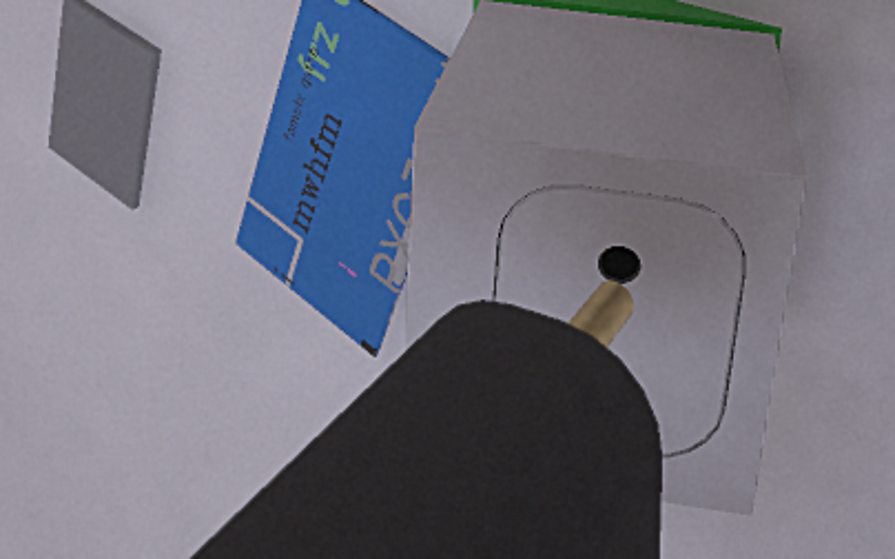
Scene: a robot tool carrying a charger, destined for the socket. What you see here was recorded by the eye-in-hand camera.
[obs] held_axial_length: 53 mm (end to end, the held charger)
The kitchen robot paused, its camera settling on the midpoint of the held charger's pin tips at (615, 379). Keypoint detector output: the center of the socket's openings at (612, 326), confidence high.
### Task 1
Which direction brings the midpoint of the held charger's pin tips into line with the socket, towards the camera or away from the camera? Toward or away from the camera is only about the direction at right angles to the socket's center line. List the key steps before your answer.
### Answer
Tip at (615, 379), socket at (612, 326)
Gap along the axis ≈ 26.6 mm
Pushed straight in, it lands at (627, 232)
Its miss has a component of 94.6 px towards the camera
Scale that way ≈ 6.55 px/mm
Offset = 94.6 / 6.55 = 14.4 mm
So: Away

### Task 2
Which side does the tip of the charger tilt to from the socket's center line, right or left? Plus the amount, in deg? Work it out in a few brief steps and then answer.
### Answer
Tip at (615, 379)
20 mm back along its center line: (520, 516)
If it were straight, that would be at (601, 548)
The difference has a component of 83.9 px left
At about 11.58 px/mm, that's 83.9 / 11.58 = 7.2 mm
Its tail end leans asin(7.2 / 20) = 21° that way, so its tip points right
So: Right, 21°

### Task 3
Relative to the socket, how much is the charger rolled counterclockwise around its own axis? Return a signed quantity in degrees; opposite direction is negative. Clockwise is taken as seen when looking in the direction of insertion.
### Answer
5

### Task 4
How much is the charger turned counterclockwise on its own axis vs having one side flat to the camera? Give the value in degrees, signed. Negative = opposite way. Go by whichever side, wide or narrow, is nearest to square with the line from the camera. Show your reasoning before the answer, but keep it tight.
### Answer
Across its tip, its midline runs from (597, 373) to (633, 386)
Square to the camera, that would run from (599, 366) to (631, 393)
So it's rolled about 28° counterclockwise
So: 28

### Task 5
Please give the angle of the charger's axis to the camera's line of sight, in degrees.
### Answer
43°
